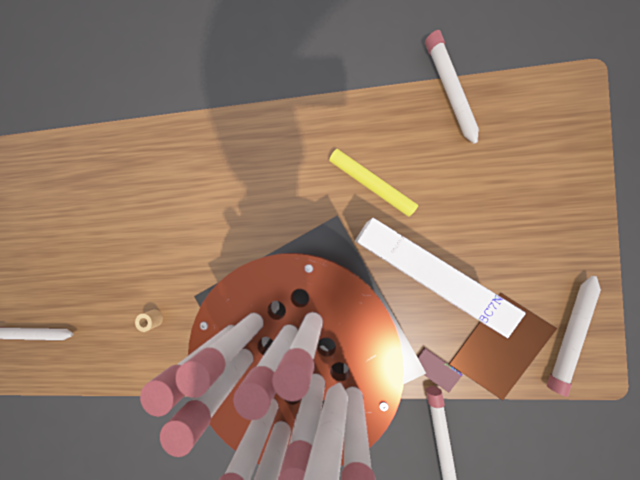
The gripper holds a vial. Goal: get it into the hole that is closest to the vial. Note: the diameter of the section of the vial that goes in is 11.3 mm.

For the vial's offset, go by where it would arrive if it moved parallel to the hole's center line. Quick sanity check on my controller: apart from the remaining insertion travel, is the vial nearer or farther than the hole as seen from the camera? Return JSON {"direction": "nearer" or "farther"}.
{"direction": "farther"}

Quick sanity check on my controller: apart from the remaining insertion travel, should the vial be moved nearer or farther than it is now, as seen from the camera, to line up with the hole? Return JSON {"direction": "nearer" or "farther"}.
{"direction": "nearer"}

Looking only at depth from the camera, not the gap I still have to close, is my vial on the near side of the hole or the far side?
It's on the far side.

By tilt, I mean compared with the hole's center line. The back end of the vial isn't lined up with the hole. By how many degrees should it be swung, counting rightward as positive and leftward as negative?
+5.3°

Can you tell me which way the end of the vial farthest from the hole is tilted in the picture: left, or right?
Left

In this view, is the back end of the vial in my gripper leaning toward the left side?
Yes

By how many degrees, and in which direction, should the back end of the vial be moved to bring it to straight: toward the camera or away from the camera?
1.8°, away from the camera
